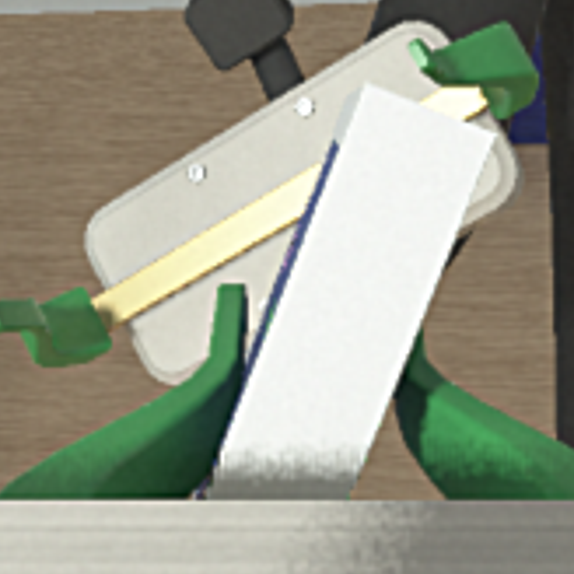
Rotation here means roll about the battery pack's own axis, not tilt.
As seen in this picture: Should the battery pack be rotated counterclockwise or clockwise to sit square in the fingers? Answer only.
counterclockwise
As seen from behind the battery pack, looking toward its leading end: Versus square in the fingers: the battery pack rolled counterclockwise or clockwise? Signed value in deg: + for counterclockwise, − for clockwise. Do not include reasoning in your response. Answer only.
-21
